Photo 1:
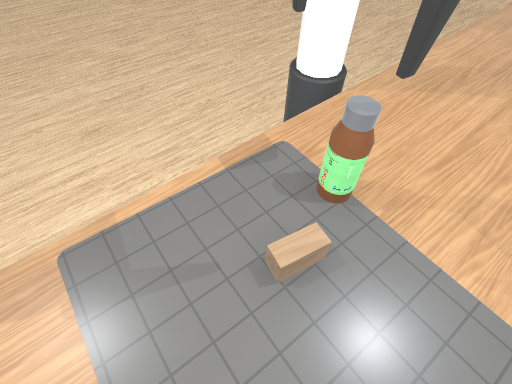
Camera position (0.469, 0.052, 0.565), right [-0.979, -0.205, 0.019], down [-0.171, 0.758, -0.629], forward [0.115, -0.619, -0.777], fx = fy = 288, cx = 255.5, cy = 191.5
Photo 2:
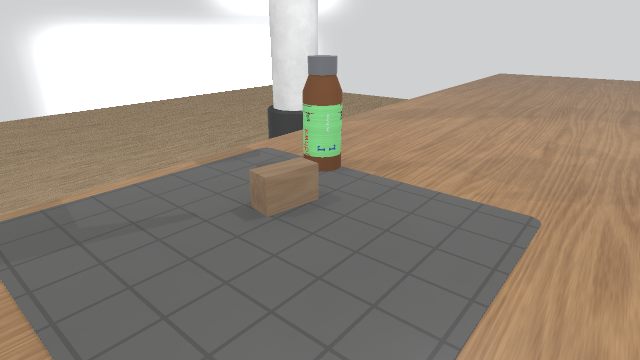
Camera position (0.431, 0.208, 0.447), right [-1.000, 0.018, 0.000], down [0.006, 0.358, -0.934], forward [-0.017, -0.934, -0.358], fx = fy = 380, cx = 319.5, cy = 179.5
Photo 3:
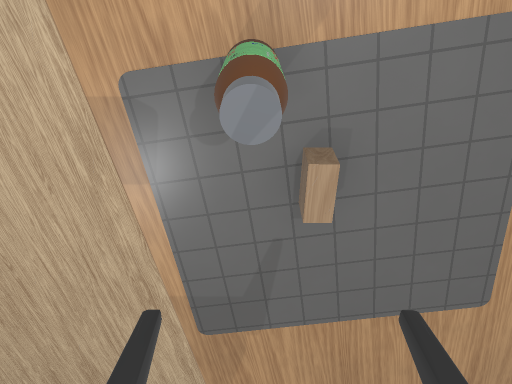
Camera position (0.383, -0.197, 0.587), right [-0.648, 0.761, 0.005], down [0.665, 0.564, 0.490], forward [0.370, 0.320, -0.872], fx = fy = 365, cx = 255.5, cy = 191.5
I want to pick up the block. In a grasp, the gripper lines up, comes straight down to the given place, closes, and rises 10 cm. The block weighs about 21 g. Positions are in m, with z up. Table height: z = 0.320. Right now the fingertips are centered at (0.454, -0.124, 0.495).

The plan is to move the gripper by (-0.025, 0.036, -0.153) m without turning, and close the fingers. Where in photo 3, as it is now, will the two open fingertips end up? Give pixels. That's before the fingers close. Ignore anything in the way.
(268, 154) and (385, 154)

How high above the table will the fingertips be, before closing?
0.022 m

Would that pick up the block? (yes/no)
no
